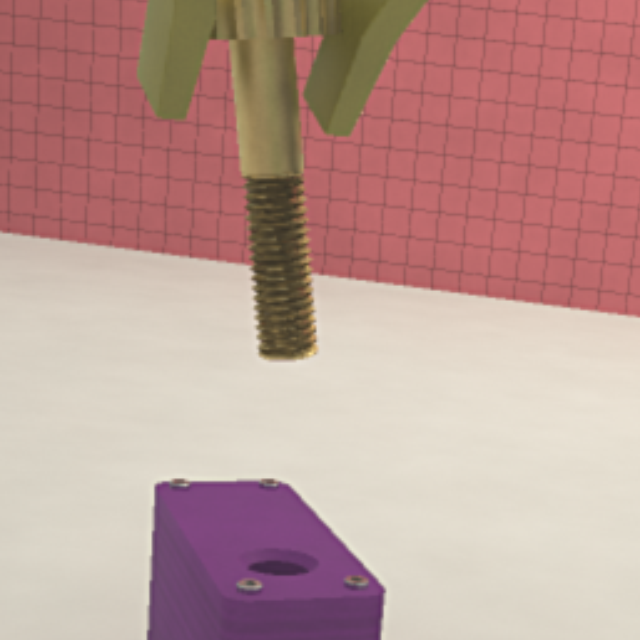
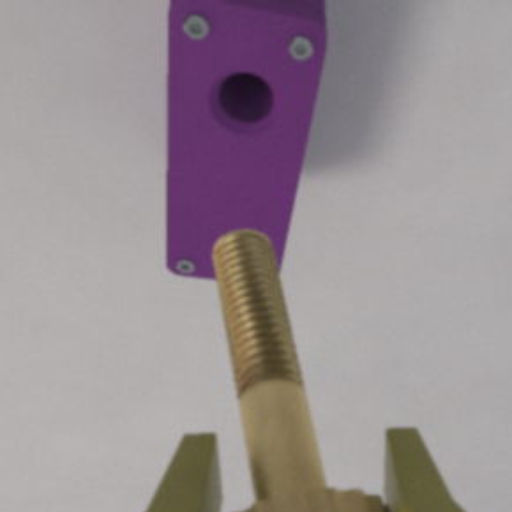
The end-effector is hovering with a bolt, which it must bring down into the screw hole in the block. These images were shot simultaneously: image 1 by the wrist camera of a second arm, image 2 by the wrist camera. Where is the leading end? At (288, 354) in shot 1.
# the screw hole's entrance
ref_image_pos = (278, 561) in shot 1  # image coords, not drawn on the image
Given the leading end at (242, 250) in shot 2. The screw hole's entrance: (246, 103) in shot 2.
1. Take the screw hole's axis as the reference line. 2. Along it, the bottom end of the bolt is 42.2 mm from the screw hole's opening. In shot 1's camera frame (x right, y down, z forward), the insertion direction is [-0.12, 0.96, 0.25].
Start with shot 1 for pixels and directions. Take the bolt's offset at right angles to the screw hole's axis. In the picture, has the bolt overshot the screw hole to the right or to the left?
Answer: It has overshot to the left.

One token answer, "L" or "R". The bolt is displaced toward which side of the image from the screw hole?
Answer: L

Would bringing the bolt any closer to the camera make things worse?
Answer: No

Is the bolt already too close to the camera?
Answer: No

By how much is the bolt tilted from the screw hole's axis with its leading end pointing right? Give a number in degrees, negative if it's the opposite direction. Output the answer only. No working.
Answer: 9

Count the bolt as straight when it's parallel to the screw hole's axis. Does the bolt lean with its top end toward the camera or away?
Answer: toward

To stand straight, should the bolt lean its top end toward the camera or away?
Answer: away

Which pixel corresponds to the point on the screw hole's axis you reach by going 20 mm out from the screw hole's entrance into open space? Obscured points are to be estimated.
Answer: (285, 466)

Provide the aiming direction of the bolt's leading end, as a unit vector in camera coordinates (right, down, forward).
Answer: [0.02, 0.94, 0.34]

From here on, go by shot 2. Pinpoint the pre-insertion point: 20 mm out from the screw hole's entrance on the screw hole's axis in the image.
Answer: (243, 164)

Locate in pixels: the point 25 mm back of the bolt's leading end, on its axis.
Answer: (263, 353)

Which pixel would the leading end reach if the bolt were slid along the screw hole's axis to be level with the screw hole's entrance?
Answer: (247, 112)

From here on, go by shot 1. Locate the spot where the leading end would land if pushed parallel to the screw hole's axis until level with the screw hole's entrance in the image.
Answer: (273, 558)
